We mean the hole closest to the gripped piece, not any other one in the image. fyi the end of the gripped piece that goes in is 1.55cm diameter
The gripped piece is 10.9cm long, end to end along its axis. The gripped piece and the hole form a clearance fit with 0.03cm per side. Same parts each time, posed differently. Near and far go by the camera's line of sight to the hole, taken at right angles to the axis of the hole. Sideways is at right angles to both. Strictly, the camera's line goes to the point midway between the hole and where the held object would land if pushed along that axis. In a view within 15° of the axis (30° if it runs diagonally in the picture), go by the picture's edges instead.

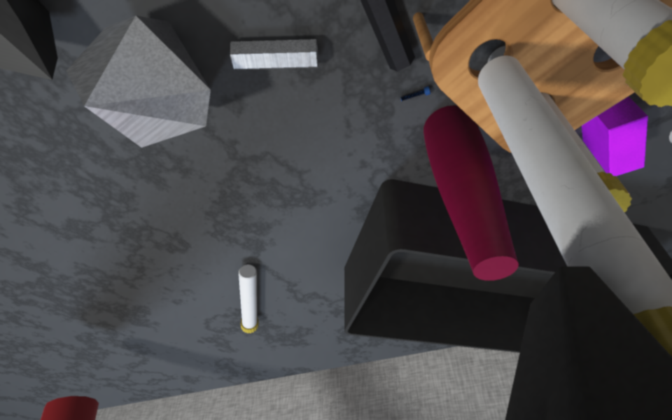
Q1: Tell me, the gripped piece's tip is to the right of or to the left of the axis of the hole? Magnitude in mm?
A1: 0.0 mm

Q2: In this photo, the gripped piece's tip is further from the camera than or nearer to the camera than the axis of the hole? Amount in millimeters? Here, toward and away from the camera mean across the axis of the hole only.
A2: 0.0 mm

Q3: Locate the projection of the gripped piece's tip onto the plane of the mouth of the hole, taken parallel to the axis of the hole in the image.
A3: [490, 60]

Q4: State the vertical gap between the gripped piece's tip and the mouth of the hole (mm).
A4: 11.6

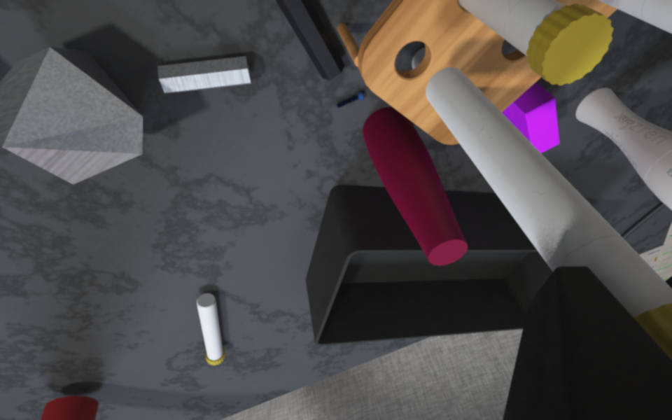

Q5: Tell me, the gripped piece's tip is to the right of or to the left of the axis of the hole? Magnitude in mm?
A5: 3.2 mm right

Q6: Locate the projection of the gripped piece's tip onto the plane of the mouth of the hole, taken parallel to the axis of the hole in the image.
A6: [421, 58]

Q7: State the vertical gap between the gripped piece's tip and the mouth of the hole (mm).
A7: 25.2
